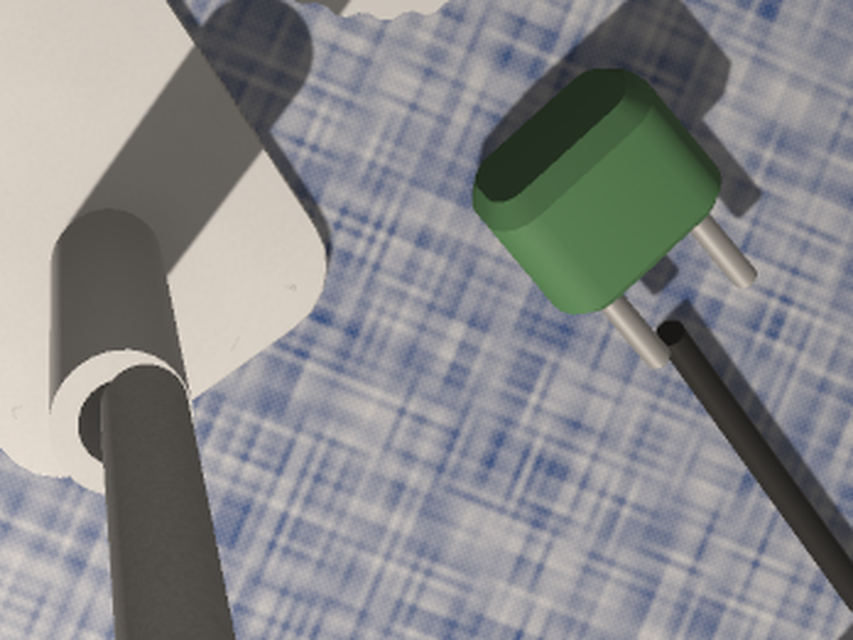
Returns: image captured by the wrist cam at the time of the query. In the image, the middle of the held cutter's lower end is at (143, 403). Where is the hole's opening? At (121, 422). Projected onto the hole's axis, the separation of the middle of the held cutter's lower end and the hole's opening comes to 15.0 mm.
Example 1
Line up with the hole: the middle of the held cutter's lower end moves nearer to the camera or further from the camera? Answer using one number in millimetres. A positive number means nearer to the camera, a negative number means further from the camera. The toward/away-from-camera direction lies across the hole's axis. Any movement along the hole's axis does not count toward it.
-12

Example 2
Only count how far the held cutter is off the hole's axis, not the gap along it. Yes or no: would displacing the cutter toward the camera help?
No

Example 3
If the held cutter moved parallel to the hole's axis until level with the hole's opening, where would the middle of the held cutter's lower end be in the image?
(134, 327)

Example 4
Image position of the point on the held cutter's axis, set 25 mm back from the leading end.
(167, 581)

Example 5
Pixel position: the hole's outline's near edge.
(116, 379)

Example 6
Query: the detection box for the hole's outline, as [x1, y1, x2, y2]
[78, 379, 164, 466]

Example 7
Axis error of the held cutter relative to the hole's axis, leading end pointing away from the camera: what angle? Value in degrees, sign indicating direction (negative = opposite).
0

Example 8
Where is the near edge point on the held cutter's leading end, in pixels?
(140, 368)

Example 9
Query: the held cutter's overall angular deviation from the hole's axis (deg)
0 degrees
